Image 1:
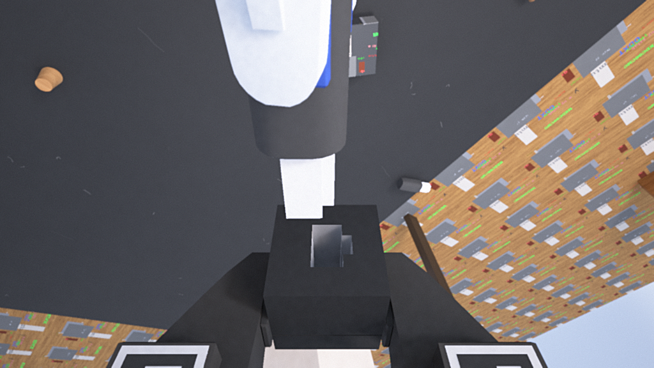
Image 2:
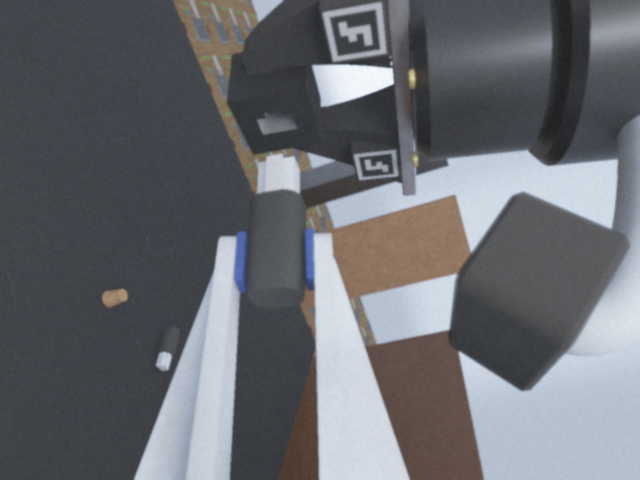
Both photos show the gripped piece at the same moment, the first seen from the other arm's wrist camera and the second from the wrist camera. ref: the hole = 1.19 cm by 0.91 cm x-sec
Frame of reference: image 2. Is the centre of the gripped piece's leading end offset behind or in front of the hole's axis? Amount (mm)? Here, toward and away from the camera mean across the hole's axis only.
Behind, 4.1 mm
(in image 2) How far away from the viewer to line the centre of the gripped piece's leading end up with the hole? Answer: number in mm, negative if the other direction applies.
-4.1
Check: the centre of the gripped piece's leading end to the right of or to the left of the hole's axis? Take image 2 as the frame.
Right
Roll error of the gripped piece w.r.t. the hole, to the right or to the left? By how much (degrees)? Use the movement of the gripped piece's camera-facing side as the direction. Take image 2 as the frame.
Left, 1 deg
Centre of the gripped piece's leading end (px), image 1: [305, 197]
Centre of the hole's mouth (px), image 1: [326, 244]
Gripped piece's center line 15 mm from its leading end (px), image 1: [301, 132]
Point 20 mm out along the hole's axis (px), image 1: [326, 175]
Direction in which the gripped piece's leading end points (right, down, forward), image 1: [0.00, 0.76, 0.65]
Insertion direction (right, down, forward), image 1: [0.00, 0.76, 0.65]
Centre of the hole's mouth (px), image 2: [277, 124]
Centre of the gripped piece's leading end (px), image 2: [279, 165]
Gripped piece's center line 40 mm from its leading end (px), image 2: [276, 276]
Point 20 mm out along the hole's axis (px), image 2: [275, 171]
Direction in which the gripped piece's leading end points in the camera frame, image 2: [-0.03, -0.86, 0.51]
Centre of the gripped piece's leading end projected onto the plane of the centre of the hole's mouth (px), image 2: [280, 133]
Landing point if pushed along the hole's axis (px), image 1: [308, 243]
